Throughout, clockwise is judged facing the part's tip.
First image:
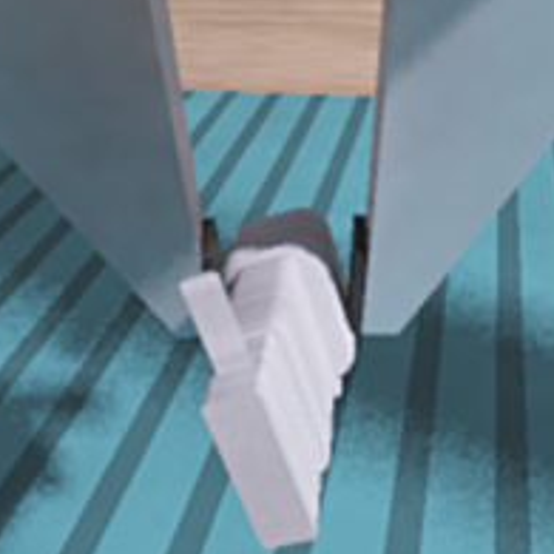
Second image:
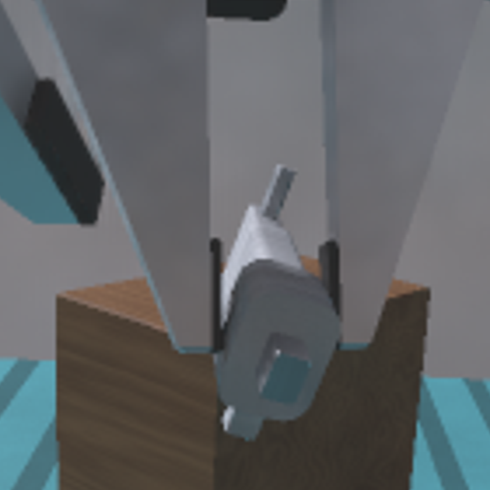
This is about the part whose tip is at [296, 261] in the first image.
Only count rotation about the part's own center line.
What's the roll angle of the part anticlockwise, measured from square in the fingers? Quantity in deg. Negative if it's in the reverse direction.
-17
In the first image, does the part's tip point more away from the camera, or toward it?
Away
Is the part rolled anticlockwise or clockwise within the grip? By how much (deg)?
Clockwise, 17°
